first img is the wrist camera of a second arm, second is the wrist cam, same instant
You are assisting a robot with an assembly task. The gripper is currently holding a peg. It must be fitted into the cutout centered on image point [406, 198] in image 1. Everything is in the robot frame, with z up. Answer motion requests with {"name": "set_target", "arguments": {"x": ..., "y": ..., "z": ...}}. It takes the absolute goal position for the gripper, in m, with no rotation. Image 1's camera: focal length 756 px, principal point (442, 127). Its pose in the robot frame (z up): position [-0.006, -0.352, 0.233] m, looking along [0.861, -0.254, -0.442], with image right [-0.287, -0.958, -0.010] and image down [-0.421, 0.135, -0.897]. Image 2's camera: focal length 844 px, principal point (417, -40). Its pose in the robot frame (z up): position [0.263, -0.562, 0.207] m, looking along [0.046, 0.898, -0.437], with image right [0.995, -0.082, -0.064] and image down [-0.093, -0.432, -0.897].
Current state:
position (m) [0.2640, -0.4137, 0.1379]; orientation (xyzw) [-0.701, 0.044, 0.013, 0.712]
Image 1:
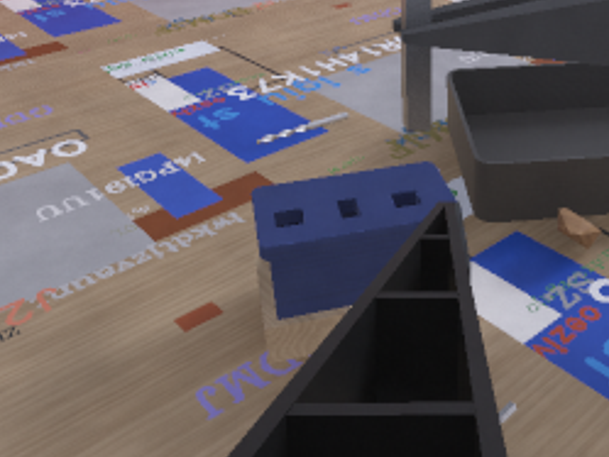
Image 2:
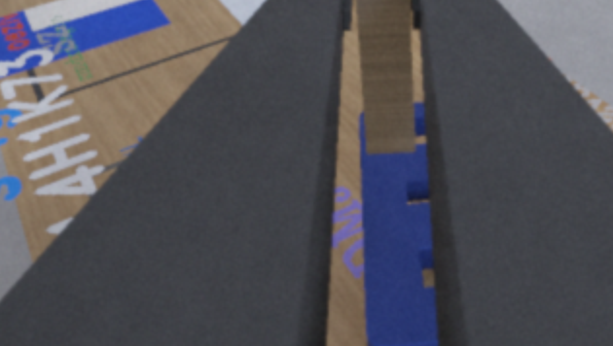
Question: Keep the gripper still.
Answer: {"name": "set_target", "arguments": {"x": 0.2640, "y": -0.4137, "z": 0.1379}}
